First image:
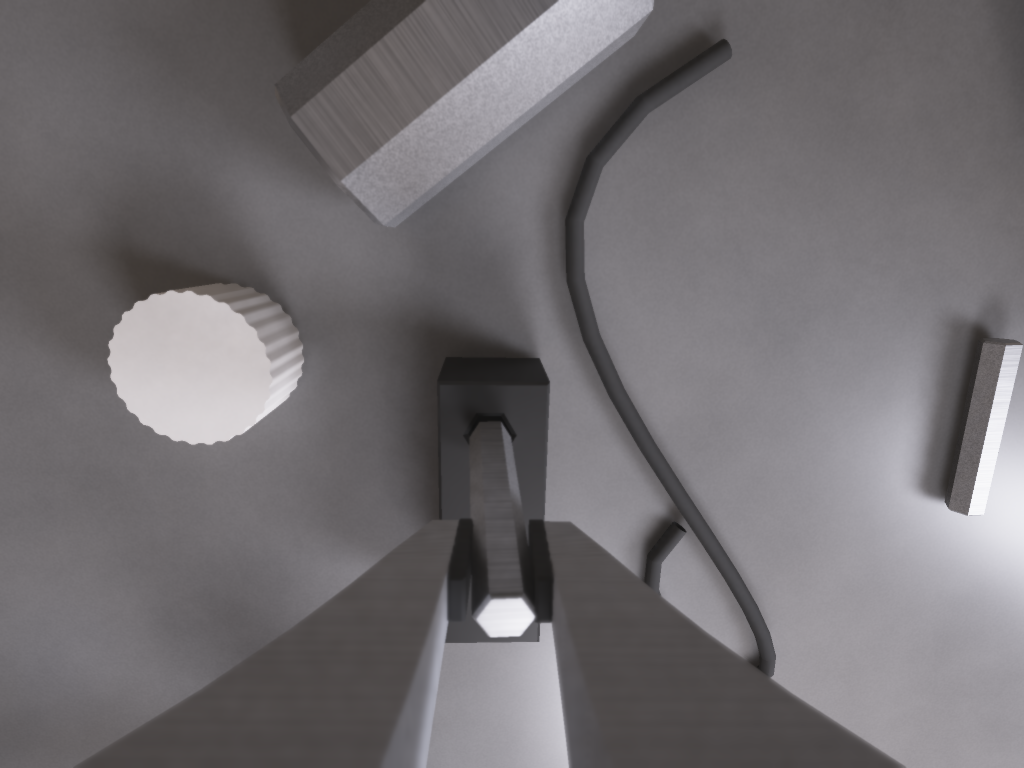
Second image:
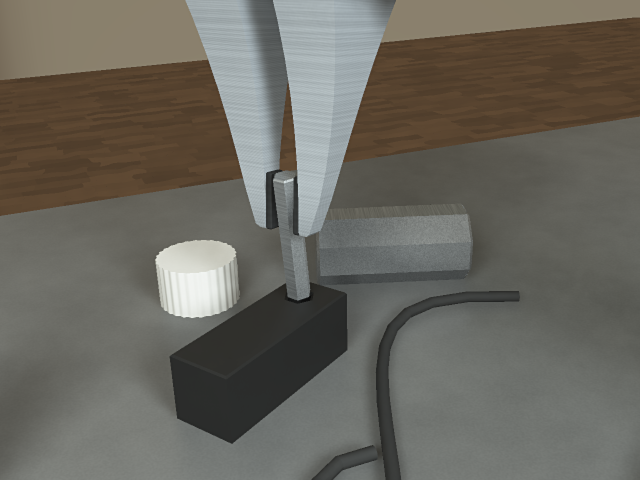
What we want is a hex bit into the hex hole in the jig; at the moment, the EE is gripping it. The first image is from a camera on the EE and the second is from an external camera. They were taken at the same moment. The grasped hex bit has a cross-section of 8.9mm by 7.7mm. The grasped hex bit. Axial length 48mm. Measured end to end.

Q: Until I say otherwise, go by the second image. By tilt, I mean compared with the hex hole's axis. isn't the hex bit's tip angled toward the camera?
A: no
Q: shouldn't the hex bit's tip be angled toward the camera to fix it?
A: yes
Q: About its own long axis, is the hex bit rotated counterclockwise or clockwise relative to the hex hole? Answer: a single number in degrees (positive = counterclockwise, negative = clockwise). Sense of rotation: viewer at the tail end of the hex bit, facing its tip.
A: 0.0
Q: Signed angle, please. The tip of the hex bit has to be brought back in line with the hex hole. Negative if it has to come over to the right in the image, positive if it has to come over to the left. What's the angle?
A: 3.5°
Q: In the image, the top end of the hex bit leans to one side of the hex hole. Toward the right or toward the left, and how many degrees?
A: Toward the left, 3.5°
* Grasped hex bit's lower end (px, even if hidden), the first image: x=490, y=436
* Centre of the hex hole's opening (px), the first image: x=489, y=435
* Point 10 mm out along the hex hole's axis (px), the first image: x=490, y=453
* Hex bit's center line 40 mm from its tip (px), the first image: x=501, y=573
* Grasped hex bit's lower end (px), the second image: x=299, y=294
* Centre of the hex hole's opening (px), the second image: x=299, y=296
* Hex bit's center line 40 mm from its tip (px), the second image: x=287, y=197
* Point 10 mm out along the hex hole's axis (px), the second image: x=298, y=271
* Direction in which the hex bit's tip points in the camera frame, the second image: [0.08, 0.84, 0.53]
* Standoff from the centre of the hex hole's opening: 0.7 mm
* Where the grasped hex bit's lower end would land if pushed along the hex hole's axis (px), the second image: x=299, y=296
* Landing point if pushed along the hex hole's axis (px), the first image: x=490, y=435
